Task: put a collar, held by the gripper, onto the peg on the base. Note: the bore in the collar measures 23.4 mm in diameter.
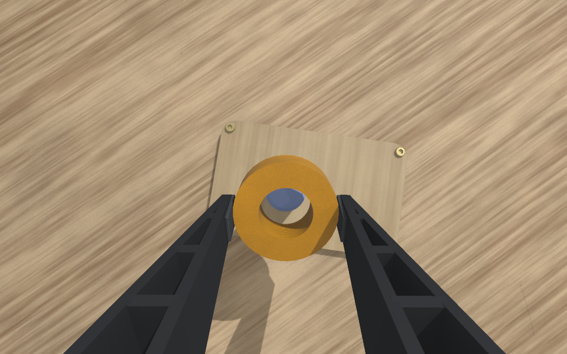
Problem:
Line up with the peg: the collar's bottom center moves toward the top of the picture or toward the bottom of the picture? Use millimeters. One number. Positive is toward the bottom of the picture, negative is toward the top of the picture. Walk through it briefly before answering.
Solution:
Bottom at (285, 201), peg at (285, 191)
Gap along the axis ≈ 9.0 mm
Pushed straight on, it lands at (285, 201)
Its miss has a component of 10.2 px toward the bottom of the picture
Scale that way ≈ 1.98 px/mm
Offset = 10.2 / 1.98 = 5.2 mm
So: -5.2
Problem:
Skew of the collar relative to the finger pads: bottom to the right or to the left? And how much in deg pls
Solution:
left, 1°
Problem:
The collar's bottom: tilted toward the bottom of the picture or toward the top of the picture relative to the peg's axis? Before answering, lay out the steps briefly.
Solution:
Bottom at (285, 201)
10 mm back along its center line: (285, 209)
If it were straight, that would be at (285, 201)
The difference has a component of 7.8 px toward the bottom of the picture
At about 2.26 px/mm, that's 7.8 / 2.26 = 3.5 mm
Its upper end leans asin(3.5 / 10) = 20° that way, so its bottom points toward the top of the picture
So: up
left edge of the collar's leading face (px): (238, 201)
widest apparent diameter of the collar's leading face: 95 px
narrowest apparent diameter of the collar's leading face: 89 px
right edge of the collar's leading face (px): (332, 201)
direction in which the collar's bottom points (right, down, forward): [-0.01, -0.26, 0.96]
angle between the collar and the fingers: 11°
